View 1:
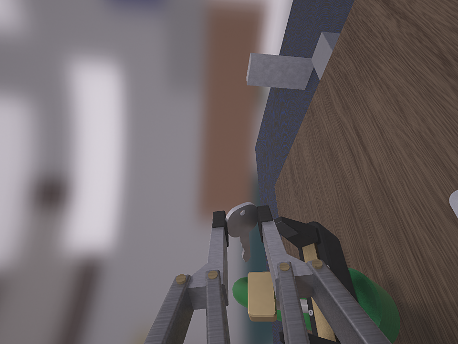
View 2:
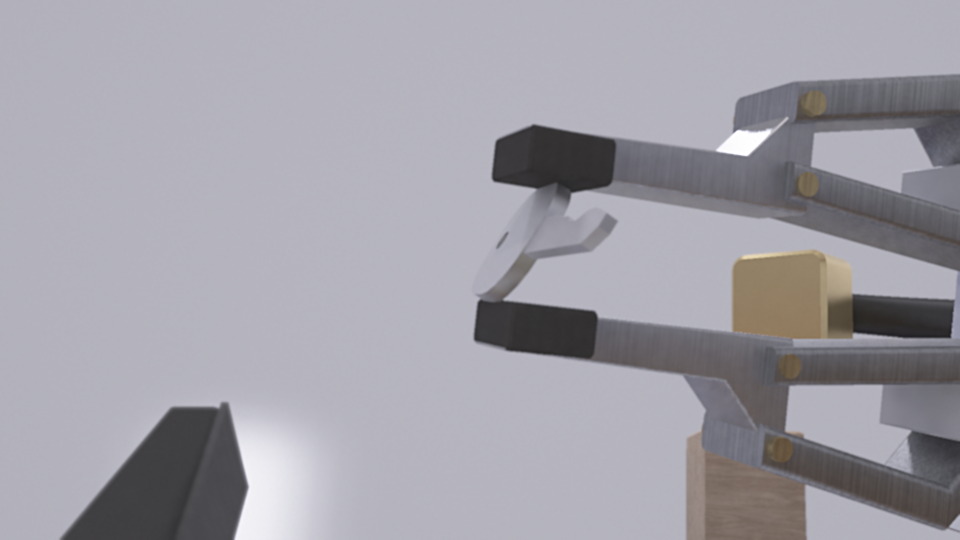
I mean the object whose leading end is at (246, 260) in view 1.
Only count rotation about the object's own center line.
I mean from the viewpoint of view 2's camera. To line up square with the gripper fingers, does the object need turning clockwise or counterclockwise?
counterclockwise
